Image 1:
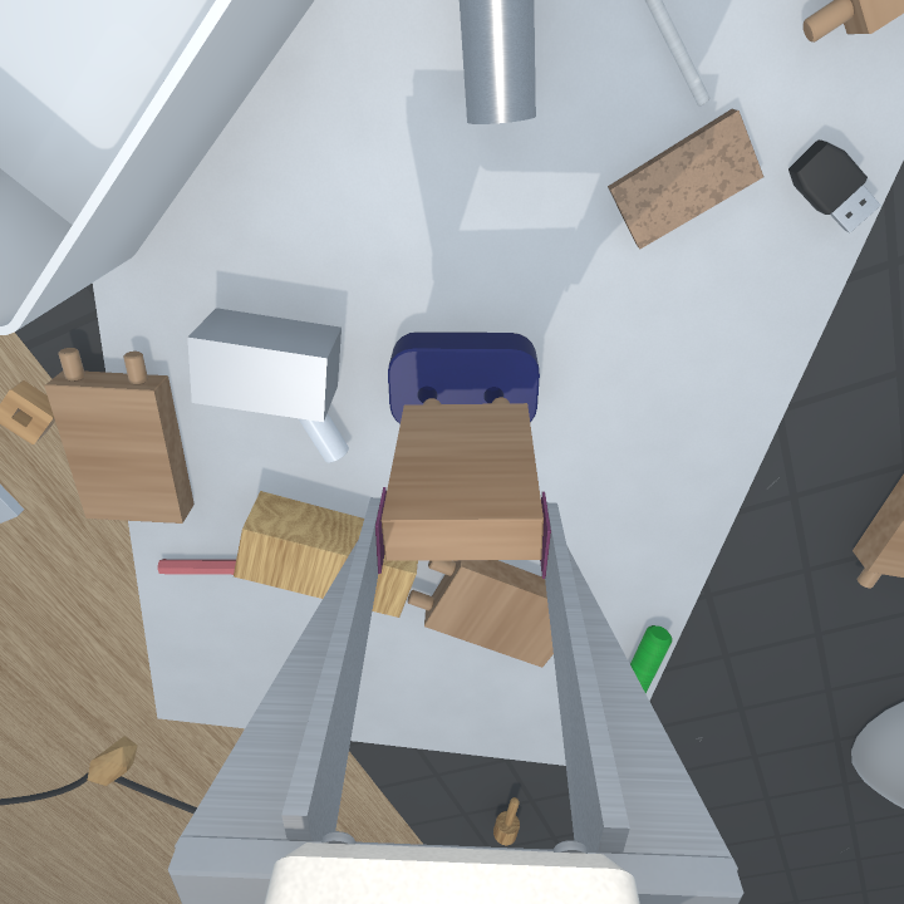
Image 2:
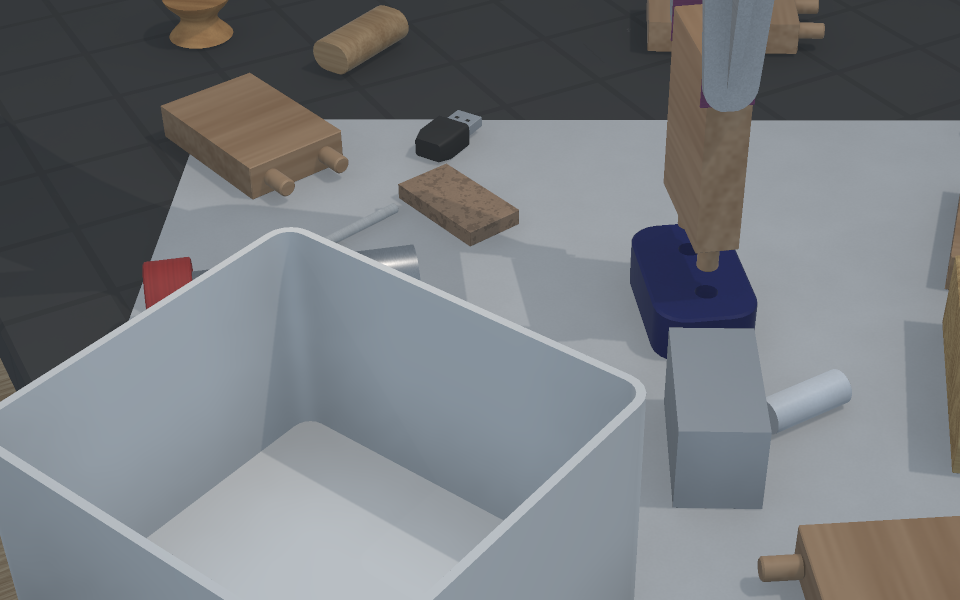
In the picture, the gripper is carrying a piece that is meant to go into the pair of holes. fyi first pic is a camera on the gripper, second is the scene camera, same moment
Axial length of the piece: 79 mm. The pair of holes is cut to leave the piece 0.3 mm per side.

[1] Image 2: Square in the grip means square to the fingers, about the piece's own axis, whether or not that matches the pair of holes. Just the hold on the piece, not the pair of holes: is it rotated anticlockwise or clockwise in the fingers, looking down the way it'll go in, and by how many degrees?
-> Anticlockwise, 3°
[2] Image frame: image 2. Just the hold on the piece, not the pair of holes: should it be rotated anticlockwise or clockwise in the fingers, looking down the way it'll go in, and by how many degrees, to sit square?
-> Clockwise, 3°
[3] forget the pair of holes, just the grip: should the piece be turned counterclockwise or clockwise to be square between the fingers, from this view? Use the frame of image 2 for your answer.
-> clockwise
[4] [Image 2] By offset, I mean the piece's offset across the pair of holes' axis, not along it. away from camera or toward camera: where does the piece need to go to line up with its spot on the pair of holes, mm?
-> toward camera, 2.3 mm
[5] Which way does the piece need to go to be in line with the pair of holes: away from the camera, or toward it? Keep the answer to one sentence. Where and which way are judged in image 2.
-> It needs to go toward the camera.
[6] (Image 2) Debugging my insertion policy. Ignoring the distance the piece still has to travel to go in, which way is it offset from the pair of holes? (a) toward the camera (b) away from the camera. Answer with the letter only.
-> b
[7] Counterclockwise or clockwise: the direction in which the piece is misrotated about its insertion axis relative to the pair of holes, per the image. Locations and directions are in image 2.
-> counterclockwise
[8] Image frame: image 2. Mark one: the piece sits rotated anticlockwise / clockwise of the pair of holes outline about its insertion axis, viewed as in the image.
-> anticlockwise
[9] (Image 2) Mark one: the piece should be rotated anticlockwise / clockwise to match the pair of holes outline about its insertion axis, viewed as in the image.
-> clockwise
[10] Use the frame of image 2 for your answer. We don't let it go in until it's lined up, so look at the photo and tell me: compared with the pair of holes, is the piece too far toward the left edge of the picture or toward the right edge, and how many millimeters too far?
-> Toward the left edge, 0.8 mm
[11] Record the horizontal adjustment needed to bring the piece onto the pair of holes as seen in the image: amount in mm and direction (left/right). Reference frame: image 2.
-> 0.8 mm right
